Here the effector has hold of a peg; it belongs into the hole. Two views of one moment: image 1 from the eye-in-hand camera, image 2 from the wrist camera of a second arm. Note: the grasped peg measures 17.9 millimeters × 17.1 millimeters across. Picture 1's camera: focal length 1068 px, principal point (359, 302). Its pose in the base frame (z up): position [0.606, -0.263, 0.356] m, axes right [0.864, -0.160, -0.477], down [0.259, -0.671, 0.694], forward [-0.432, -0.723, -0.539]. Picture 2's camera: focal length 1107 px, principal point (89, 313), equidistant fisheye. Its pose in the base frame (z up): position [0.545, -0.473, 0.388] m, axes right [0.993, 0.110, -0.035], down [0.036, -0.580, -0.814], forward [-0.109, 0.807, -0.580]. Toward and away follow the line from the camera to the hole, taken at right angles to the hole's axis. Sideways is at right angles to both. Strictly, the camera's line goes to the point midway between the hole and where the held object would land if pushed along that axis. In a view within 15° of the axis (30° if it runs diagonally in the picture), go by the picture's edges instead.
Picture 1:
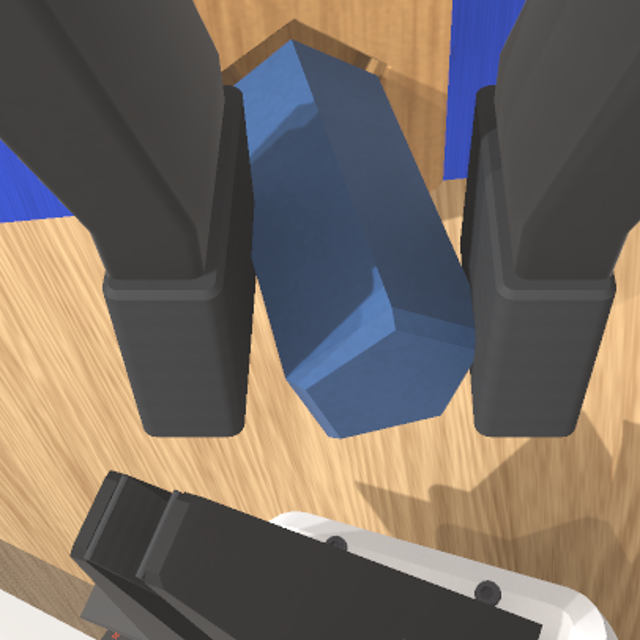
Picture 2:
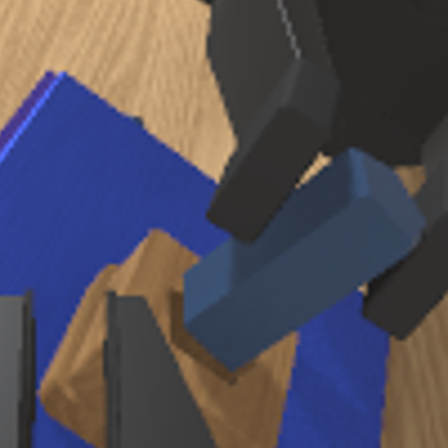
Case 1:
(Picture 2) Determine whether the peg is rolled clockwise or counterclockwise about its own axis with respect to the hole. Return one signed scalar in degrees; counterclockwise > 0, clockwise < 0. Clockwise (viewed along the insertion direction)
-1

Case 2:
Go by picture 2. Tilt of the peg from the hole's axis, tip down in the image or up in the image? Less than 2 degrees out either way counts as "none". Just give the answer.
Up

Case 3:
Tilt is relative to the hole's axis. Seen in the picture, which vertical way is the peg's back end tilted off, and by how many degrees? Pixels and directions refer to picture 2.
Down, 9°

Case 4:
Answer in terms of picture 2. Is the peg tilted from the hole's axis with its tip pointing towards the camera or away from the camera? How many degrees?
3 degrees towards

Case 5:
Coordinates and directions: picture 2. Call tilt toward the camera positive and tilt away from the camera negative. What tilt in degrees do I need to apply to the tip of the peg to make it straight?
-3°

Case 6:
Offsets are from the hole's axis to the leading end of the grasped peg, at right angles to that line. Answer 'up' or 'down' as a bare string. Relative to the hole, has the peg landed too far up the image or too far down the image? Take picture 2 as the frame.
up

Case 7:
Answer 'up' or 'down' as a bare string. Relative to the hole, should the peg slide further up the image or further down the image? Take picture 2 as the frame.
down
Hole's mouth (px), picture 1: (301, 97)
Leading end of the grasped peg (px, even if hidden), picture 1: (293, 104)
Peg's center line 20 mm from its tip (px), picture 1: (340, 239)
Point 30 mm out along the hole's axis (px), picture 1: (326, 316)
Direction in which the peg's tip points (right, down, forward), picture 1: [-0.26, -0.75, 0.61]
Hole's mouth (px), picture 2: (211, 334)
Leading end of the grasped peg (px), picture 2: (212, 325)
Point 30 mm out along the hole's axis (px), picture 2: (330, 214)
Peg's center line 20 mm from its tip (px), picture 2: (304, 259)
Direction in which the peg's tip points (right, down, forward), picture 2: [-0.64, 0.50, 0.58]
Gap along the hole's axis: 1 mm
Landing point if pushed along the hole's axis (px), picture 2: (207, 329)
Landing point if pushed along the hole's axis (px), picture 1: (292, 96)
